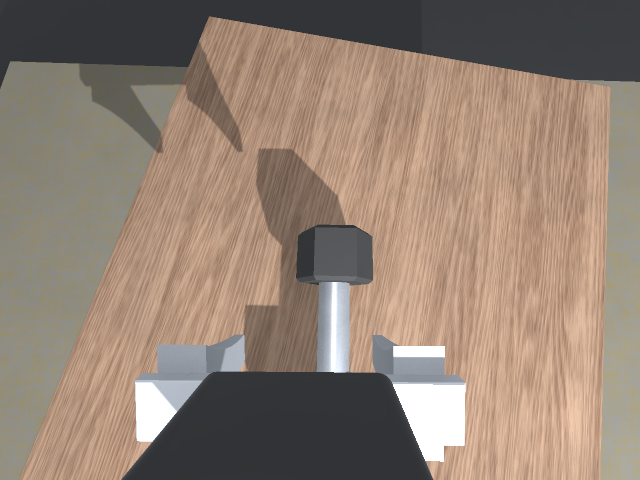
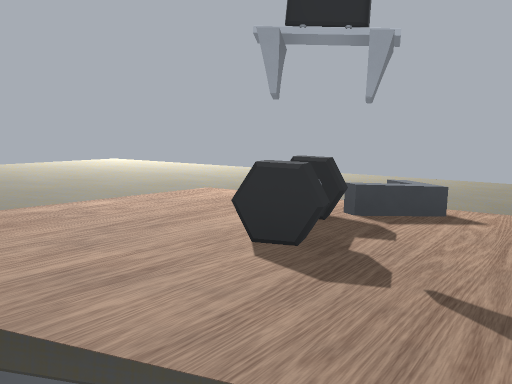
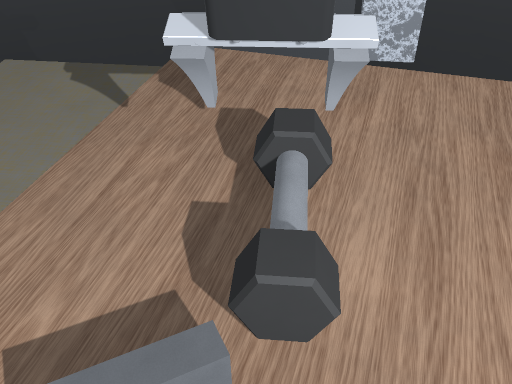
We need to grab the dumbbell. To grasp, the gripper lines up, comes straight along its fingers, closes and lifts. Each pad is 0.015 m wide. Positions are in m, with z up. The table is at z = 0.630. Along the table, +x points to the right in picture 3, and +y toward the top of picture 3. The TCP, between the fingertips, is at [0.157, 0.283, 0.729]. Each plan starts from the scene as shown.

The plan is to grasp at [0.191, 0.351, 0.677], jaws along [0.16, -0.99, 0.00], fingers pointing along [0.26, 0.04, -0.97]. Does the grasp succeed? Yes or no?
No

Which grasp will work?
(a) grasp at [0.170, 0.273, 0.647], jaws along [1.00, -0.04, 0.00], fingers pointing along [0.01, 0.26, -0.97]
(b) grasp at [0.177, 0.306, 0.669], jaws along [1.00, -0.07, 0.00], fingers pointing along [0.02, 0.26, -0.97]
(a)

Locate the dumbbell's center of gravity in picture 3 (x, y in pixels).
[289, 205]

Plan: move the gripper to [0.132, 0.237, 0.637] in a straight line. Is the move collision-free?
No

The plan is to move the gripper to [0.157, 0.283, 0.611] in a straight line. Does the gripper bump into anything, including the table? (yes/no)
yes

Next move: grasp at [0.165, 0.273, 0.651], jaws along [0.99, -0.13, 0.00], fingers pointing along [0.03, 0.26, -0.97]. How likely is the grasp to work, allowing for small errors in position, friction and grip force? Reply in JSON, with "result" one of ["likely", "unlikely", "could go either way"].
{"result": "likely"}

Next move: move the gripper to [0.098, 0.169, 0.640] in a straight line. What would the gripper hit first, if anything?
The dumbbell

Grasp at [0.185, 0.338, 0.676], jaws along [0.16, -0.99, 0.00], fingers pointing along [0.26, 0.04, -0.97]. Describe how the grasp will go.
It slips out of the fingers as they lift.

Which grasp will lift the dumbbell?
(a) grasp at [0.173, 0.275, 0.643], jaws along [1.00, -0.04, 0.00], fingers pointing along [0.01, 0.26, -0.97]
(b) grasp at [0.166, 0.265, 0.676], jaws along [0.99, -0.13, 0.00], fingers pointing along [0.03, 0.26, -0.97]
(a)

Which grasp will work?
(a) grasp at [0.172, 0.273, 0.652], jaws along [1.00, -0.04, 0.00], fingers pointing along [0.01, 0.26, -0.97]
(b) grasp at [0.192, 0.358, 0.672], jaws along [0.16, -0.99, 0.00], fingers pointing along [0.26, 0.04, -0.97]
(a)
